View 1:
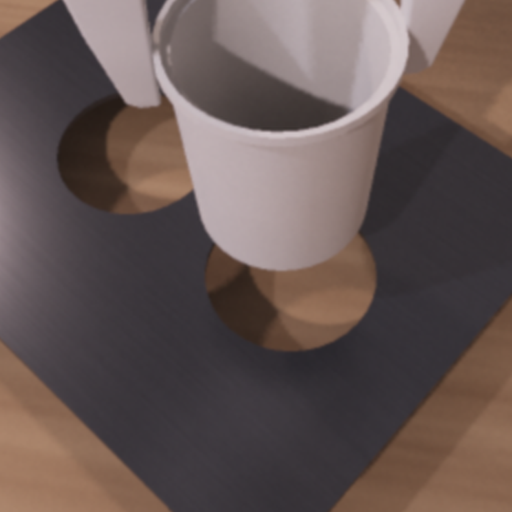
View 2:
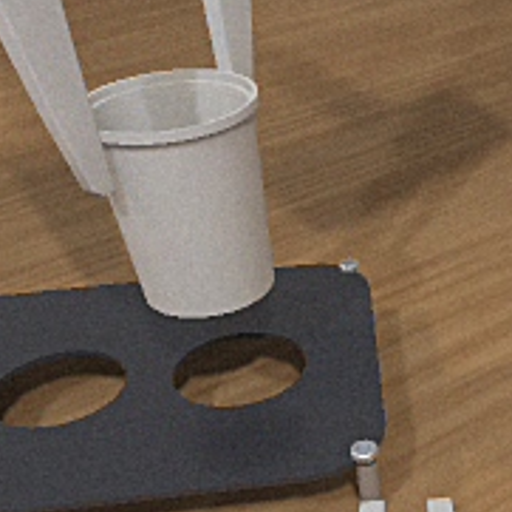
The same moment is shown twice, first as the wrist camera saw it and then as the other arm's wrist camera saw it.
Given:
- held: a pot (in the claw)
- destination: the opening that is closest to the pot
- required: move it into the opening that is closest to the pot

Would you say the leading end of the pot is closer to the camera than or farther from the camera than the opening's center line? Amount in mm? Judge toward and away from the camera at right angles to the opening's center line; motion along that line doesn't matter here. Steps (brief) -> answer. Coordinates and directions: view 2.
View 2: lower end at [210, 284], opening at [239, 367]
View 1: lower end at [282, 196], opening at [290, 271]
Let g be the gap along the axis, d the offset away from view 2's camera, and s the offset to the right in view 2
s ≈ -2.2 mm
In view 2 it looks 20.7 mm out along the axis: 0.85 g + 0.52 d = 20.7
In view 1 it looks -1.3 mm across the axis (right is positive): 0.54 d + 0.84 s = -1.3
Solving: g = 23.7 mm, d = 1.0 mm
Answer: farther, 1.0 mm
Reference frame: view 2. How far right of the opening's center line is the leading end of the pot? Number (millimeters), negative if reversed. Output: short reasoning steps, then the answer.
Lower end at [210, 284], opening at [239, 367]
Gap along the axis ≈ 23.6 mm
Pushed straight in, it lands at [230, 367]
Its miss has a component of 8.5 px left
Scale that way ≈ 3.92 px/mm
Offset = 8.5 / 3.92 = 2.2 mm
Answer: -2.2
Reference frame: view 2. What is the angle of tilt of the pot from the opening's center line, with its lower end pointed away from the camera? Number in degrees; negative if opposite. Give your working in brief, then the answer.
If it were straight, the pot would be seen about 63° from end-on
It's seen about 63° from end-on
Its top leans 63 - 63 = 0°
Answer: 0
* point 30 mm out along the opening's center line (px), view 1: [290, 185]
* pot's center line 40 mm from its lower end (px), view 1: [280, 50]
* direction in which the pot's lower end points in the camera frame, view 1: [0.00, 0.66, 0.75]
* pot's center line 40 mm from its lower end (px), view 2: [169, 115]
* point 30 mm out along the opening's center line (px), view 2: [214, 260]
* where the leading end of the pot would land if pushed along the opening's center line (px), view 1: [284, 262]
